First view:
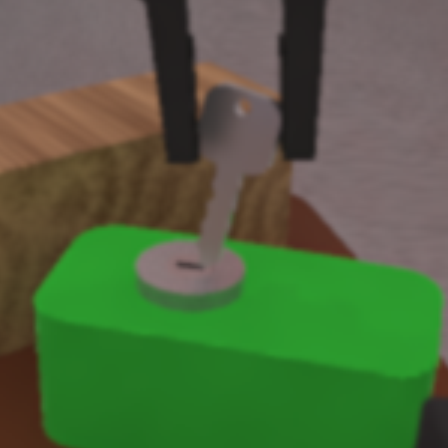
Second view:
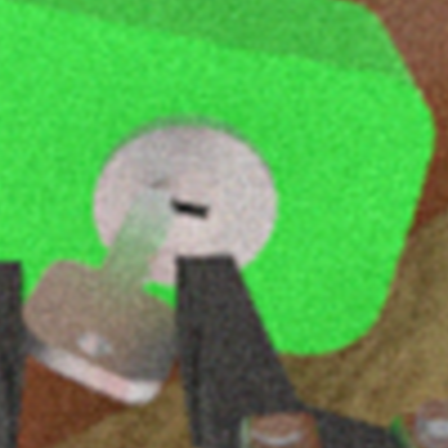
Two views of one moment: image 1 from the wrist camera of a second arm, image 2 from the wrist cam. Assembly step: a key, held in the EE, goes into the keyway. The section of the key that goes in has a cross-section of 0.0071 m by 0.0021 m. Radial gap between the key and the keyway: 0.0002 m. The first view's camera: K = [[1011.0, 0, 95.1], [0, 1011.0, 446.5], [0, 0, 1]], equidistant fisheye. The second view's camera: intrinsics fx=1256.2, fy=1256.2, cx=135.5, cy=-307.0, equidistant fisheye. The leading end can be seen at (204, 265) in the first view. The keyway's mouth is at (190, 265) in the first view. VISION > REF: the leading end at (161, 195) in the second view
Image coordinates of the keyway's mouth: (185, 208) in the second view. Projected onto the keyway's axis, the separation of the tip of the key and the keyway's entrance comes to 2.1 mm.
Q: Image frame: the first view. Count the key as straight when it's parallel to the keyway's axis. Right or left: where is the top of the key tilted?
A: right
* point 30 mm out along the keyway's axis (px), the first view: (192, 159)
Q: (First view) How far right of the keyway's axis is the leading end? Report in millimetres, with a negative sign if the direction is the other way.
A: 3.5
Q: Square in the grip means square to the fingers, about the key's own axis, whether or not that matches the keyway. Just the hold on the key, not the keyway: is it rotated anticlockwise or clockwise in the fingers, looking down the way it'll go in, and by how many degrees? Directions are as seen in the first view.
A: Clockwise, 23°
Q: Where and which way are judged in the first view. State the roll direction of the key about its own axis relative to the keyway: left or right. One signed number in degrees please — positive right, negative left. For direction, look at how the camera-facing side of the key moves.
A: -11
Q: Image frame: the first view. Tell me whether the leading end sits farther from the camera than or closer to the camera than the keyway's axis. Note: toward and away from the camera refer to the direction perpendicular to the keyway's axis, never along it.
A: closer
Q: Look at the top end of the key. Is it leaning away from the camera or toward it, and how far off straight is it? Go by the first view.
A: Away from the camera, 2 degrees
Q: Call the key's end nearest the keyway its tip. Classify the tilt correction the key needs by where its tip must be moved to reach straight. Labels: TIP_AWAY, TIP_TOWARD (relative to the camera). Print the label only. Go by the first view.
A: TIP_AWAY
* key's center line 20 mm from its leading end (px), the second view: (132, 259)
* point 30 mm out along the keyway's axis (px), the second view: (187, 304)
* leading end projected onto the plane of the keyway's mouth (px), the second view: (162, 189)
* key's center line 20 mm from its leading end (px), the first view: (222, 195)
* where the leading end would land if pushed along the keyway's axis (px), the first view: (203, 272)
